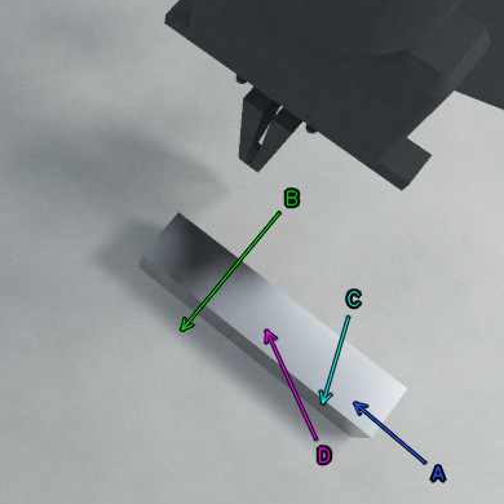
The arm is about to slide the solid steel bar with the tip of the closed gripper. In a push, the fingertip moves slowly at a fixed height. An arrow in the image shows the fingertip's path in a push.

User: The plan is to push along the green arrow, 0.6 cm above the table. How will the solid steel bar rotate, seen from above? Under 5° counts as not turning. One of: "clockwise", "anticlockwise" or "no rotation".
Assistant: anticlockwise
